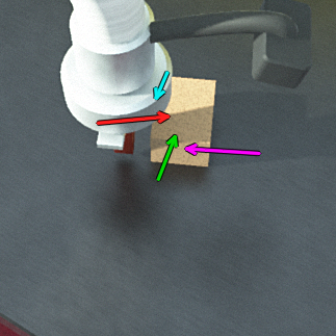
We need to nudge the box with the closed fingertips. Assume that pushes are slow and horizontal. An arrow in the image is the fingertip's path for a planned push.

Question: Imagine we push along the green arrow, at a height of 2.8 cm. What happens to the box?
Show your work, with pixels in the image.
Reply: The push goes from [158, 179] to [175, 136].
In the image, it goes mostly up.
The center of mass is at [183, 121]. Projected to the push's height, it's at [183, 114].
The push's line passes through the center of mass.
Pushing up, through the center of mass, slides it with almost no turn.
Answer: It slides along with almost no turn.
